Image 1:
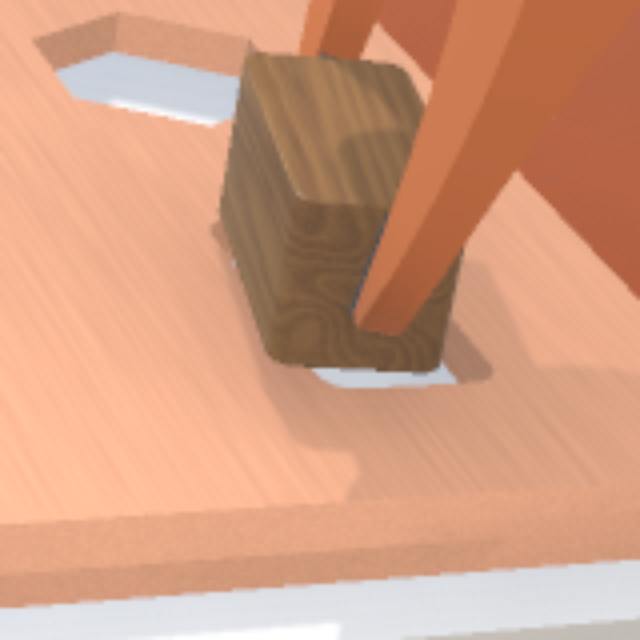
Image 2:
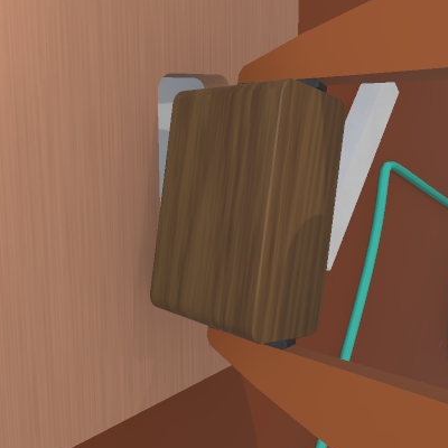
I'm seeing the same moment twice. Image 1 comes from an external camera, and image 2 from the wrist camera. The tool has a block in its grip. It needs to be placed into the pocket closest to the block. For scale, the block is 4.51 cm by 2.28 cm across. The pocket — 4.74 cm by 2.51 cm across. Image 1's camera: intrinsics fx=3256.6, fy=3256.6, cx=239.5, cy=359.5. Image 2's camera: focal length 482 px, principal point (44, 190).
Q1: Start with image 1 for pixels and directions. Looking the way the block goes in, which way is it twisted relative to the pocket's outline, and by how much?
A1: Clockwise, 11.6°
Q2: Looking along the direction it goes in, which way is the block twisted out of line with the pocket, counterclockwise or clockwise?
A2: It's twisted 11.6° clockwise out of line.
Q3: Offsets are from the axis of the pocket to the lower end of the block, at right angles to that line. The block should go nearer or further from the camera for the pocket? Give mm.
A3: Further, 6 mm.
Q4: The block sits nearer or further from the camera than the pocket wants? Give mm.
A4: Nearer, 6 mm.
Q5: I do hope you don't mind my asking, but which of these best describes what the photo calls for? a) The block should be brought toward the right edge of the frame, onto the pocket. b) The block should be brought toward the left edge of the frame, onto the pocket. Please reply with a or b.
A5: a
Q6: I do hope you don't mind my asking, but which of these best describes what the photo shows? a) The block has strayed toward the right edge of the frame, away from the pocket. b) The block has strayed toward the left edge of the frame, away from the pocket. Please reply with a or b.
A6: b
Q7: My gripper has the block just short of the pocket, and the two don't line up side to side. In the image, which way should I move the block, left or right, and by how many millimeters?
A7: Right, 3 mm
